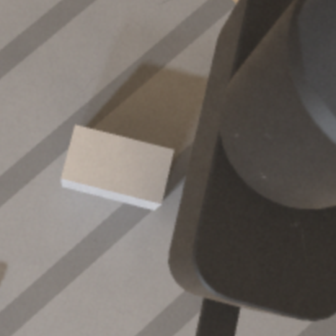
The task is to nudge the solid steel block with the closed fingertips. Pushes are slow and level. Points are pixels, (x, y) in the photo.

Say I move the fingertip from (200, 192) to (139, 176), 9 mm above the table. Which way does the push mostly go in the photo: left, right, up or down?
left

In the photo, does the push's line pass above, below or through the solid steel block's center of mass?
Through it

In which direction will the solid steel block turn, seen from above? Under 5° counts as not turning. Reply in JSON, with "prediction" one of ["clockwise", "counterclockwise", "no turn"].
{"prediction": "no turn"}
